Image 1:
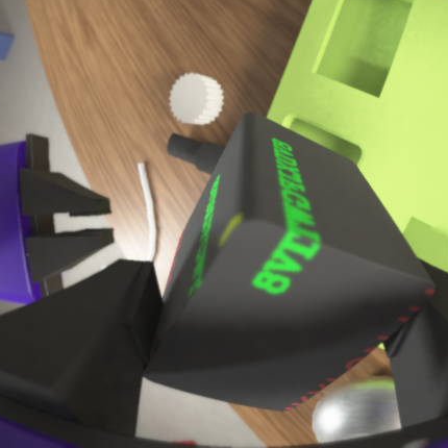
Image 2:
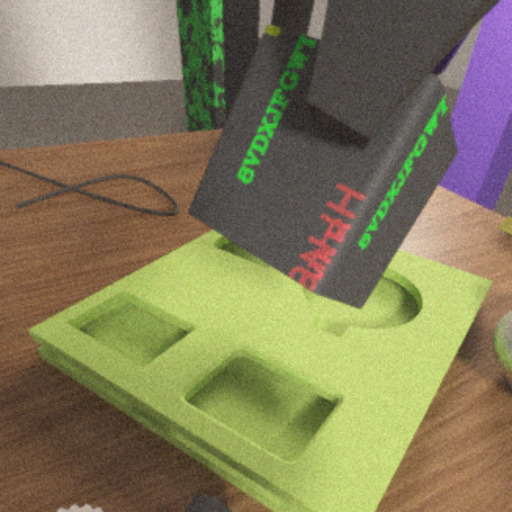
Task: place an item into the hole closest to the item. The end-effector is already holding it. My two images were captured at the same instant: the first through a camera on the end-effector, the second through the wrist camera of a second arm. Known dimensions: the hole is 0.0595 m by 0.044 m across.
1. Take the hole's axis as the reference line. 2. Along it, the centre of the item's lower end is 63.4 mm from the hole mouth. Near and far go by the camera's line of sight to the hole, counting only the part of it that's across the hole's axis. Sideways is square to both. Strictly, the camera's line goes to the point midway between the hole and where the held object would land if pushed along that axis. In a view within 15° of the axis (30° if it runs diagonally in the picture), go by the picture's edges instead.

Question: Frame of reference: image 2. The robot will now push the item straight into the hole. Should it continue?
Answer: Not yet. Tilt the item's tail end 25° to the left and 25° toward the viewer, pivoting on its leading end. Turn it 8° anticlockwise, as seen from its tail end. Shift the item 2.8 mm to the left and 6.7 mm toward the viewer. Then guide it straight in.
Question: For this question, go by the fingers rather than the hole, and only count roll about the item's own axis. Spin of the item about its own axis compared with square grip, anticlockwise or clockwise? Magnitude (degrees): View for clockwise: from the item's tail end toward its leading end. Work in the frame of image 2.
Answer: Clockwise, 27°
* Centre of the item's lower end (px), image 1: (263, 208)
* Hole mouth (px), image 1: (303, 182)
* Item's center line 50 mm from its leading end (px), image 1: (271, 325)
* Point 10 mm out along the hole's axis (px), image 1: (297, 184)
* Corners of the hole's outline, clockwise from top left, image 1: (289, 114), (364, 148), (315, 249), (249, 211)
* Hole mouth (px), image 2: (262, 395)
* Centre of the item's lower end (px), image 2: (277, 263)
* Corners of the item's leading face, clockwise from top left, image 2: (182, 210), (253, 242), (363, 310), (316, 295)
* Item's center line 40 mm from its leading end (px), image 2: (336, 150)
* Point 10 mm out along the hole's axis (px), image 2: (263, 380)
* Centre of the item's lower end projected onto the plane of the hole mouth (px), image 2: (269, 385)
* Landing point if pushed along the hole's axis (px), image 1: (315, 186)
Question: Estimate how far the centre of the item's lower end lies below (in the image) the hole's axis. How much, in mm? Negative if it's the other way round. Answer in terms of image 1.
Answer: 4.4
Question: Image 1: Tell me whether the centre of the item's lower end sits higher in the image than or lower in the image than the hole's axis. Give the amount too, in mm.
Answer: Lower, 4.4 mm
